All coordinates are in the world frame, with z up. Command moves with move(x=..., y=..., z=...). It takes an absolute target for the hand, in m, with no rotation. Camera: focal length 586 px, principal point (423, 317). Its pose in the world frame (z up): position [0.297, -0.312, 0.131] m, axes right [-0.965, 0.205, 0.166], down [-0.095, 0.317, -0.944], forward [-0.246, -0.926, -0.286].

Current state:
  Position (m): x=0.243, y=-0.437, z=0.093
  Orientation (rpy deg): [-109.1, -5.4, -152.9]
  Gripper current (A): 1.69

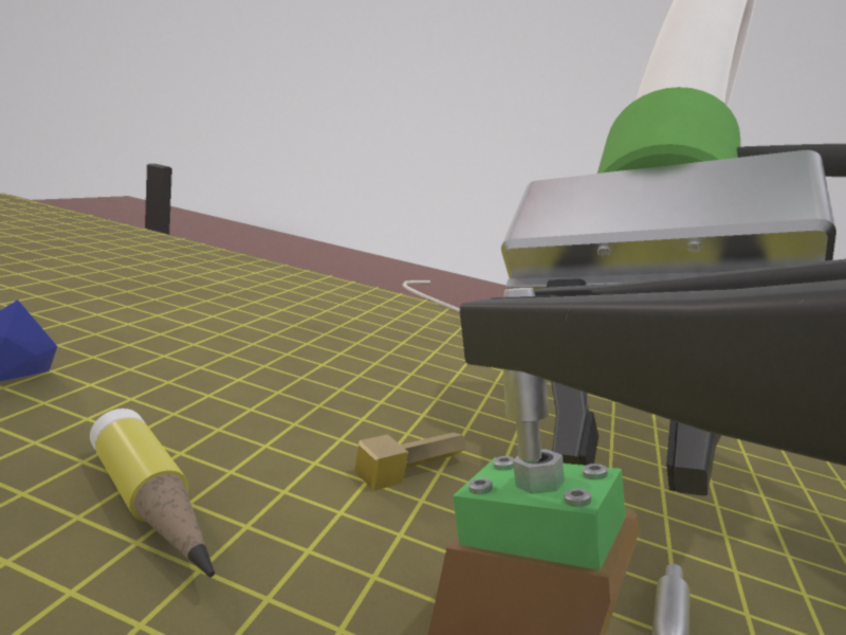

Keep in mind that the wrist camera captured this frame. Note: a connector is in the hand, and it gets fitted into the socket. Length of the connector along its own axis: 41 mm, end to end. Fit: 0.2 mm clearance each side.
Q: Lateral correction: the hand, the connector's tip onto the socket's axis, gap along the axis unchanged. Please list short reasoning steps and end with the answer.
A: Now at x=0.243, y=-0.437, z=0.093
Move by x=-0.006, y=-0.010, z=-0.001
x: 0.243 - 0.006 = 0.237
y: -0.437 - 0.010 = -0.447
z: 0.093 - 0.001 = 0.092
So: move(x=0.237, y=-0.447, z=0.092)
